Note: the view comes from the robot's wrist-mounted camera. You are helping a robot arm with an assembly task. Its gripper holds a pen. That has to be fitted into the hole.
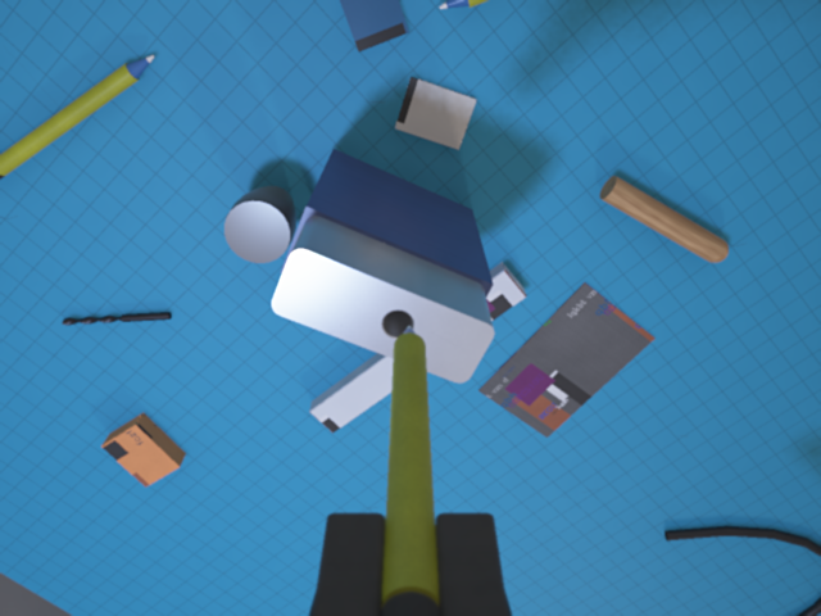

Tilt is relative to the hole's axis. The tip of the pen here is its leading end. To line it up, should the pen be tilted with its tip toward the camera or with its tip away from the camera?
Tilt it 3° with its tip toward the camera.
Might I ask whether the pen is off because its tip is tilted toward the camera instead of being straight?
No
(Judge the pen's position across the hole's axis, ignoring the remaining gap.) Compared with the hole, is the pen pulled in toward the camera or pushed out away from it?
Pulled in
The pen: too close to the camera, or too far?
Too close
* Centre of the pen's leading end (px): (409, 327)
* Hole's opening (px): (397, 324)
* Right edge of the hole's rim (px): (413, 324)
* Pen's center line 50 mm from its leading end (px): (409, 428)
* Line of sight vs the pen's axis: 25 degrees
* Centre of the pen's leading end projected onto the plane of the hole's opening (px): (409, 287)
